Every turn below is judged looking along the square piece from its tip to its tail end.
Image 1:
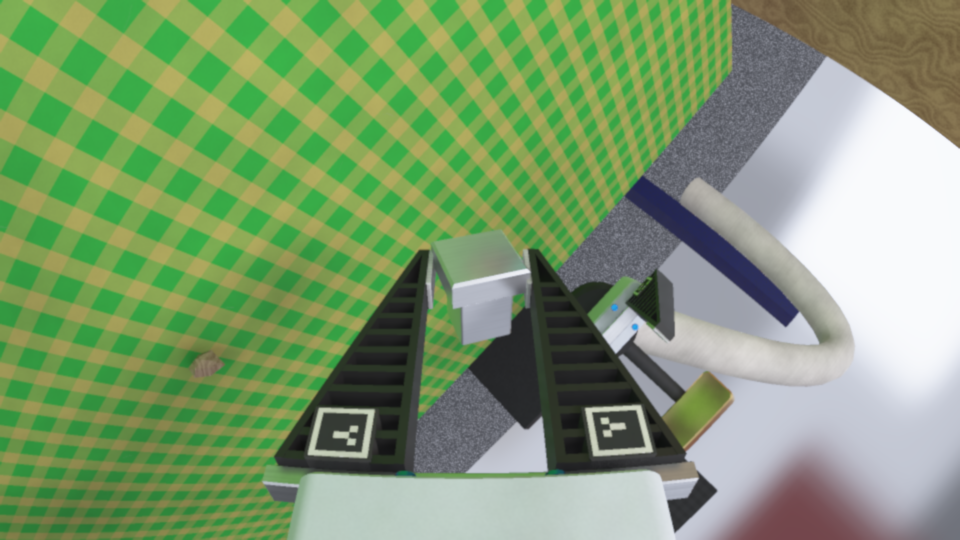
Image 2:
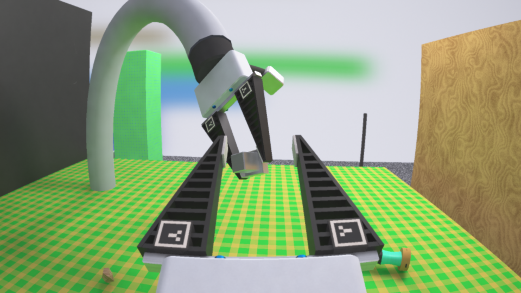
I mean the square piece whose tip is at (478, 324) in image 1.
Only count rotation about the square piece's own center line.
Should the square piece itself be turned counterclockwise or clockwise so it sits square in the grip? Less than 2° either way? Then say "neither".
Counterclockwise
